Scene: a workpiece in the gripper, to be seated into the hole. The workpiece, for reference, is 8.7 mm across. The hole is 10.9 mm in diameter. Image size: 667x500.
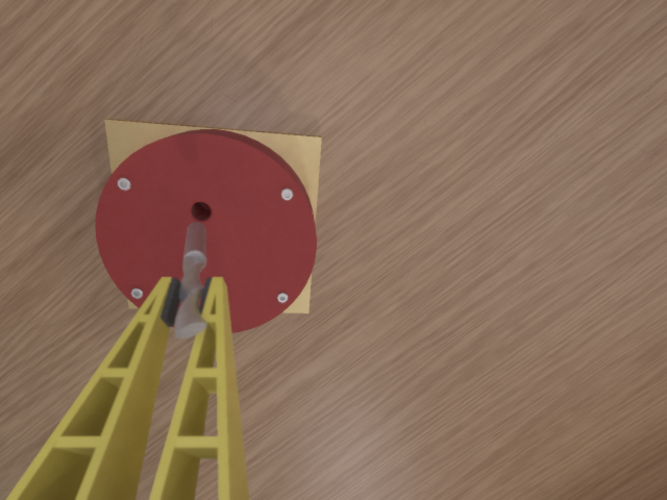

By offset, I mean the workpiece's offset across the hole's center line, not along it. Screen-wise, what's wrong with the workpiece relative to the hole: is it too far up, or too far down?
It's too far down on the screen.
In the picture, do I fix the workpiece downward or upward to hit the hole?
Fix it upward in the picture.
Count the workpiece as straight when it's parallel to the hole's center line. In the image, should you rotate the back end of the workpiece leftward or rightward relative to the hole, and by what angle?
Leftward, 12°
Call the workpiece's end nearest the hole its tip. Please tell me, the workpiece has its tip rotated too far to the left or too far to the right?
Too far to the left.
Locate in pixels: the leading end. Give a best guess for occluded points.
(196, 229)
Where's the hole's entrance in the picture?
(200, 211)
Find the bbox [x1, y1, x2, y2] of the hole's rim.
[190, 202, 210, 221]
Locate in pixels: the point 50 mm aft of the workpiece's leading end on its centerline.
(194, 271)
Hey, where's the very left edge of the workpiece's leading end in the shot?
(189, 230)
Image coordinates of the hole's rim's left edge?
(190, 212)
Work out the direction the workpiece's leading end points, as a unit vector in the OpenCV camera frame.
[-0.30, -0.36, 0.88]
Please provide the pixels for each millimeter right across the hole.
1.9
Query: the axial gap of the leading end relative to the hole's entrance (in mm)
27.2 mm
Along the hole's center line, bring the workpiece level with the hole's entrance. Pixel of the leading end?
(208, 213)
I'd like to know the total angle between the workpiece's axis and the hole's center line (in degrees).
12 degrees
